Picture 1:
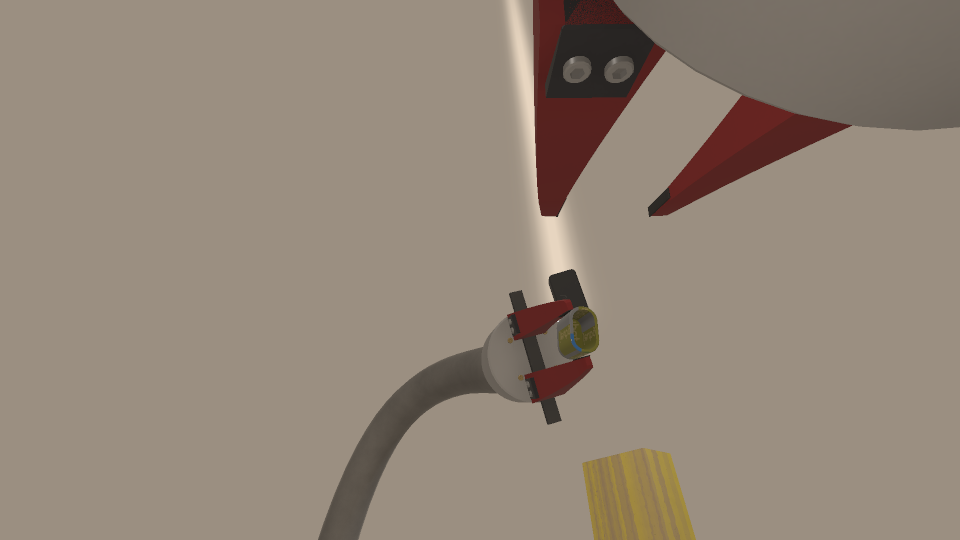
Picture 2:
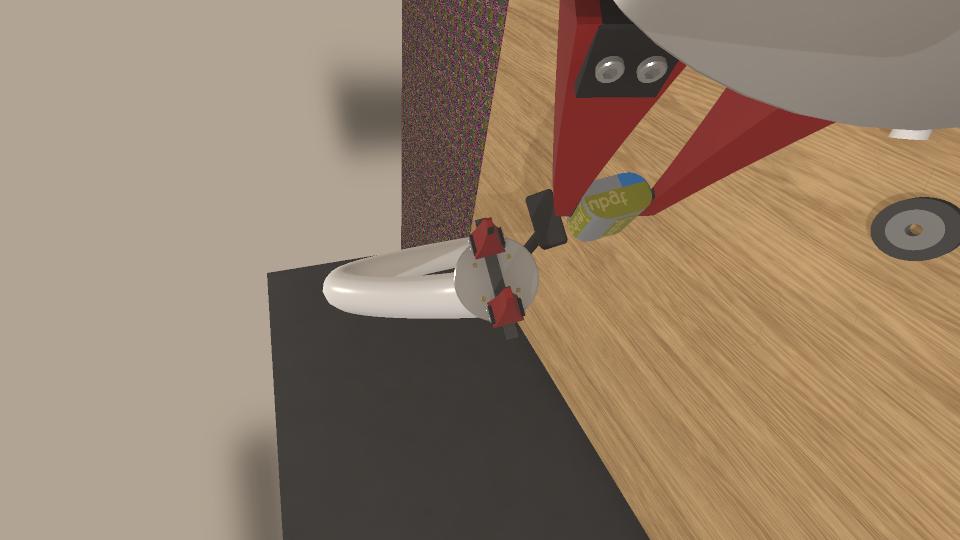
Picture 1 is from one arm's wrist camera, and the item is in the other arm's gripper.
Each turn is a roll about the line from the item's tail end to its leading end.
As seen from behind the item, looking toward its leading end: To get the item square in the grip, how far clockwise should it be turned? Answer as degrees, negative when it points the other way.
17
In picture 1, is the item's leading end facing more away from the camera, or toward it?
Toward
